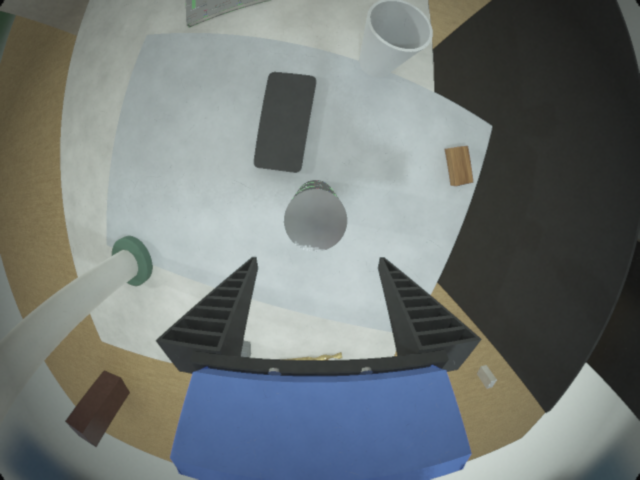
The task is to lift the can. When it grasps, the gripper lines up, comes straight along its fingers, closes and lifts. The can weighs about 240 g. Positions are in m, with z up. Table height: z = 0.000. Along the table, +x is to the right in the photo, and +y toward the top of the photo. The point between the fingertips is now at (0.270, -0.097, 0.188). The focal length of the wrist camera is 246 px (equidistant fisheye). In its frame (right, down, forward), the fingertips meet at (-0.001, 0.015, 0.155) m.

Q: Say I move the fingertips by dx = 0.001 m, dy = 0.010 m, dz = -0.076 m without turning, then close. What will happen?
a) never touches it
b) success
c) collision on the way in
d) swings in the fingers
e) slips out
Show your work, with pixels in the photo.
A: Open fingertips: (275, 220) and (360, 220)
Their height above the table: 0.112 m
Way in: clear.
The fingers overlap it by 0.024 m from their tips.
Width at the pads: 0.052 m
Once gripped, the pads press on it head-on.
Weight: about 240 g
Center of mass: (315, 207)
The pads can hold that.
Answer: b

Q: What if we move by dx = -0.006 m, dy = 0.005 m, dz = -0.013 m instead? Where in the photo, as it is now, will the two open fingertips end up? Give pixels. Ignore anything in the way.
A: (253, 248) and (366, 249)

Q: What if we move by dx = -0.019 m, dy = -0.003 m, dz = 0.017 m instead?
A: (222, 277) and (352, 279)

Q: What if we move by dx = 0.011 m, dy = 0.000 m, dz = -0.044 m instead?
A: (282, 241) and (378, 241)

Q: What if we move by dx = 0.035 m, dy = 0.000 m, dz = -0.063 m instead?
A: (313, 234) and (398, 235)

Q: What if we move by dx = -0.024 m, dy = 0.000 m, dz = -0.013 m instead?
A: (229, 255) and (340, 255)

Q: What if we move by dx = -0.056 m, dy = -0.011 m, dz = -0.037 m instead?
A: (205, 256) and (296, 258)

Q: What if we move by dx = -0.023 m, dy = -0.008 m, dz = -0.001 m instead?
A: (226, 273) and (342, 274)

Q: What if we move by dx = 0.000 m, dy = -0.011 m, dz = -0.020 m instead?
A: (264, 266) and (370, 266)
